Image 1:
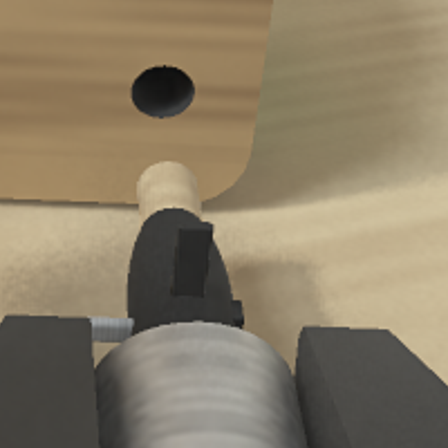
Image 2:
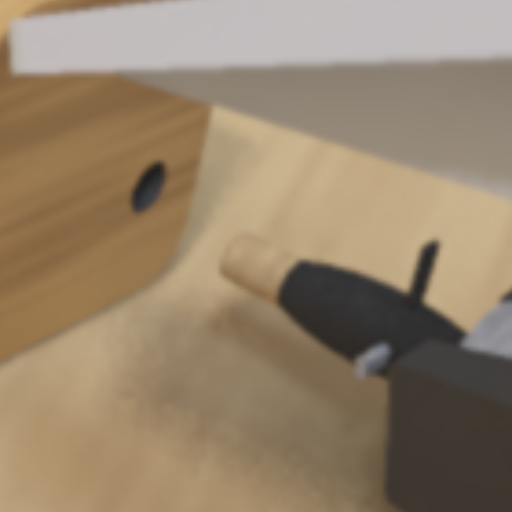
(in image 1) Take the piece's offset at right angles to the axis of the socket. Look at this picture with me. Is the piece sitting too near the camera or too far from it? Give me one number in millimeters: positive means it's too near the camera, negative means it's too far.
-2 mm
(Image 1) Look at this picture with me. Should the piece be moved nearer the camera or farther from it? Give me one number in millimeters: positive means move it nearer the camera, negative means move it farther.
+2 mm
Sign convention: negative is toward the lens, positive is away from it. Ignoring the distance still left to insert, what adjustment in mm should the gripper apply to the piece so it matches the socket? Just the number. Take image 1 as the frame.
-2
